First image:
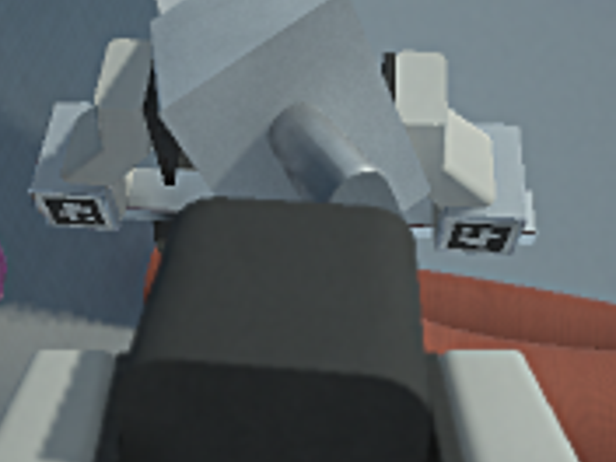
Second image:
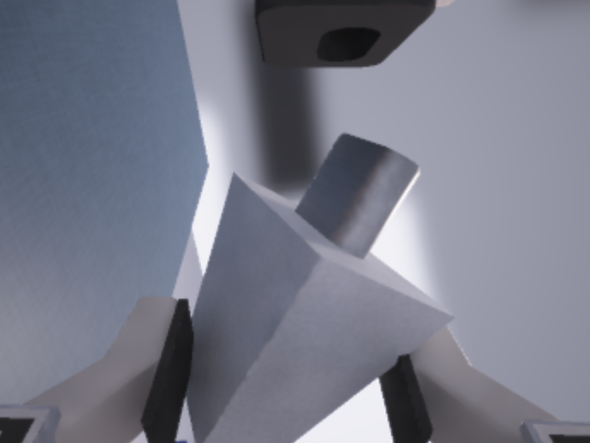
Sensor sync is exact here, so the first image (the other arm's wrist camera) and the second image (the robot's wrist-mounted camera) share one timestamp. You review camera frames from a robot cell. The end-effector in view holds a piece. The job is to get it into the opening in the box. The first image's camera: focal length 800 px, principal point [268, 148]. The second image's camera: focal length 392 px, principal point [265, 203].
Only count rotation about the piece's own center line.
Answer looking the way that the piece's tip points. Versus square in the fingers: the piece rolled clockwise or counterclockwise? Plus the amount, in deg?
Clockwise, 26 deg

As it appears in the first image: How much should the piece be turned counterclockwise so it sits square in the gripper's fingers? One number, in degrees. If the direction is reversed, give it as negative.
-26

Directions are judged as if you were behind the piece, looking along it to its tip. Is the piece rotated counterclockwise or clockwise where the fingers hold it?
Clockwise
